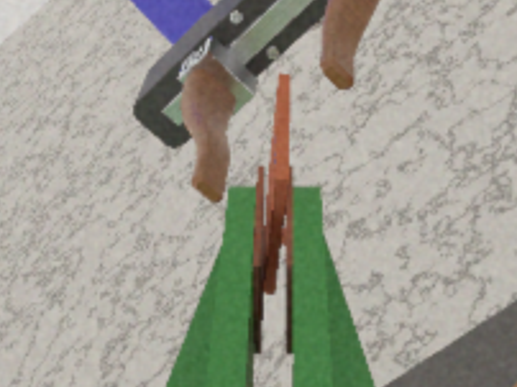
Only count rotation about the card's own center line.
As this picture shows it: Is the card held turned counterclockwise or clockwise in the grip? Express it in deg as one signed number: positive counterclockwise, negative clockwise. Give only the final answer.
-5
